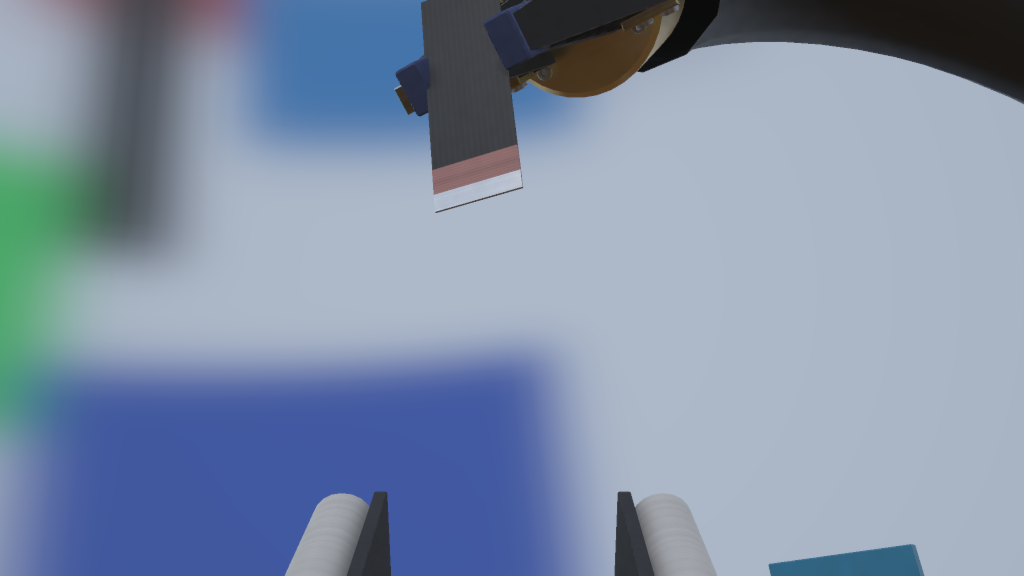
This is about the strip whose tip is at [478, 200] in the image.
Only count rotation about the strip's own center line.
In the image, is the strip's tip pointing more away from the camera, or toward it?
Toward

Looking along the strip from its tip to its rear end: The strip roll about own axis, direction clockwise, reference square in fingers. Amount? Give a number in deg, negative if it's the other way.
13

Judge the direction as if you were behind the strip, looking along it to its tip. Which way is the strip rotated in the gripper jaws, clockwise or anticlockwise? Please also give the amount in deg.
13 degrees anticlockwise

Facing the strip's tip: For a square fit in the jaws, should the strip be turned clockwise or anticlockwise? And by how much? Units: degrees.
13 degrees anticlockwise
